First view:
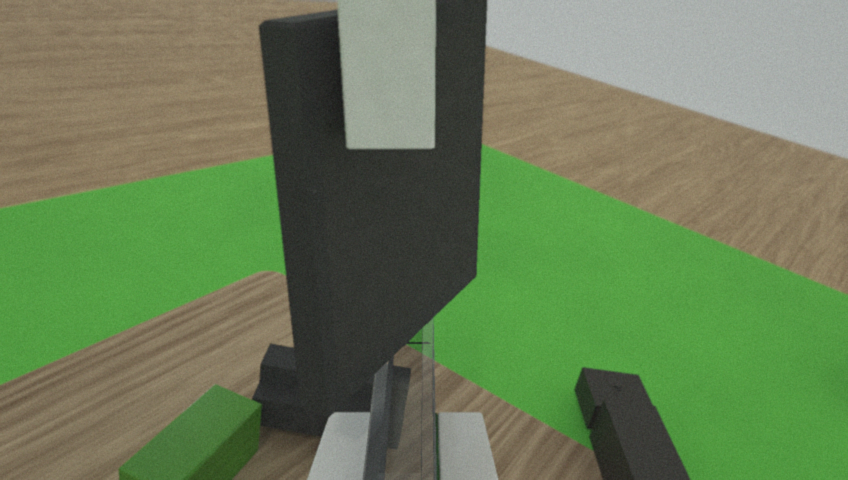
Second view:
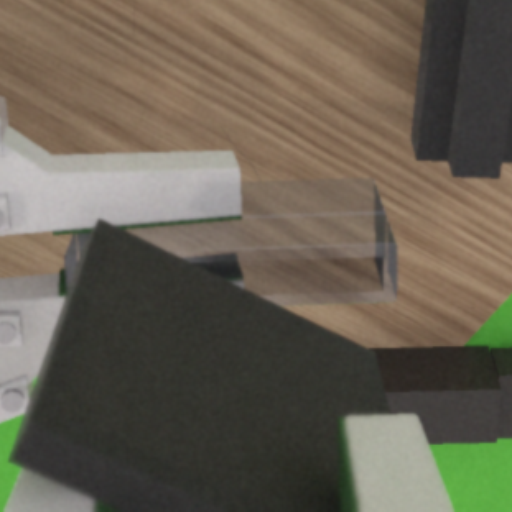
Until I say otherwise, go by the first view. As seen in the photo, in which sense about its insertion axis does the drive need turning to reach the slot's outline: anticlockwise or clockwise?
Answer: anticlockwise

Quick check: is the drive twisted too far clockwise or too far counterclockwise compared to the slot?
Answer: clockwise

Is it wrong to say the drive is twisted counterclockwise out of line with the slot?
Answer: Yes

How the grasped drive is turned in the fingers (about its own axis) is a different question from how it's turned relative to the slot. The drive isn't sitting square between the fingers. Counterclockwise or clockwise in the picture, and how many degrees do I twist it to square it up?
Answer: Counterclockwise, 30°

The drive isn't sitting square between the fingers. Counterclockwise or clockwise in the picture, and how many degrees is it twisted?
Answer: Clockwise, 30°

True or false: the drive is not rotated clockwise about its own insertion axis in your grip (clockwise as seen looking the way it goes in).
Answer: False
